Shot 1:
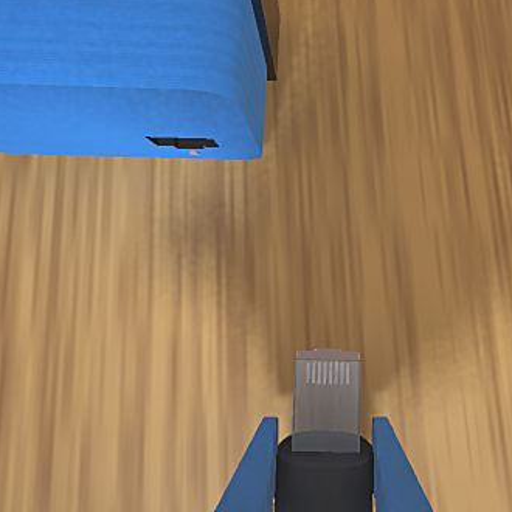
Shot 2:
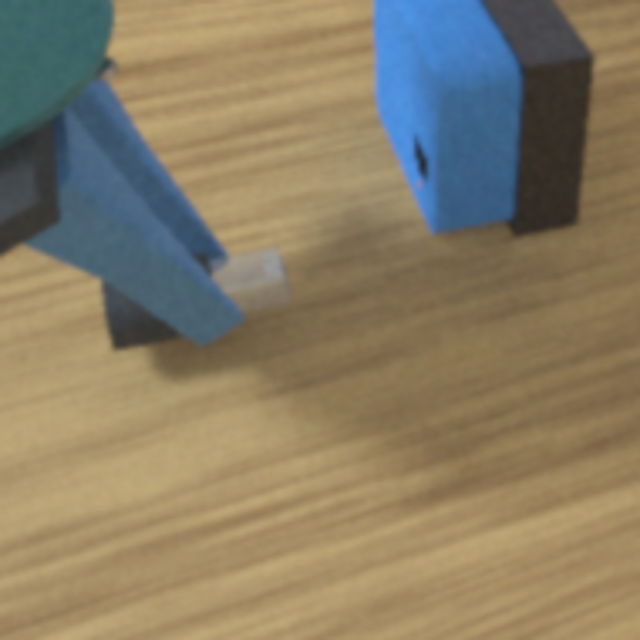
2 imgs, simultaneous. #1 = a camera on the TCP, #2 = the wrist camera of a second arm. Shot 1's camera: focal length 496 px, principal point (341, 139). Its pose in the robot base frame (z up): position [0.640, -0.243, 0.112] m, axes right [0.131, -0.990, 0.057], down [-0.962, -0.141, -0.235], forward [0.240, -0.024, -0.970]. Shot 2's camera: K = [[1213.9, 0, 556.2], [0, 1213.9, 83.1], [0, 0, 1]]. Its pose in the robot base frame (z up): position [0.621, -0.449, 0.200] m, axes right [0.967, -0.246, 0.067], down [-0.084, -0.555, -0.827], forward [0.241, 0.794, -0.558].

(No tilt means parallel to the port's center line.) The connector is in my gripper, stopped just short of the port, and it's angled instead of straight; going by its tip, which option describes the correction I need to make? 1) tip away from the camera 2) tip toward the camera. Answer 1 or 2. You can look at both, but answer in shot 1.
1
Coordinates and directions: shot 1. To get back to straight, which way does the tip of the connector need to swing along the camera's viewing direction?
Away from the camera
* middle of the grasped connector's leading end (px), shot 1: (328, 354)
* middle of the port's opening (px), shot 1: (183, 142)
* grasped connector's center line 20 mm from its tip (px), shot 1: (324, 476)
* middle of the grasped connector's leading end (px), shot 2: (284, 274)
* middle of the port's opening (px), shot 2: (420, 156)
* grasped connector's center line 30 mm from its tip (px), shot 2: (140, 306)
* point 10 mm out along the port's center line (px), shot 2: (380, 163)
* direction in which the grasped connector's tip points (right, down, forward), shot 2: [0.94, -0.18, 0.30]
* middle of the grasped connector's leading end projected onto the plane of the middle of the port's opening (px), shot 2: (454, 240)
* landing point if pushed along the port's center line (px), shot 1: (332, 149)
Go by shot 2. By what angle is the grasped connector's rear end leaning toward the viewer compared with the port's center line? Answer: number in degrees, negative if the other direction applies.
-2
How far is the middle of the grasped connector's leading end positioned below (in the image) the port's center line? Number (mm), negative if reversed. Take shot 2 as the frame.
20.8
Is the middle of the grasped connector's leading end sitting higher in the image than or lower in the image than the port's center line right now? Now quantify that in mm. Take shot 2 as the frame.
lower, 20.8 mm
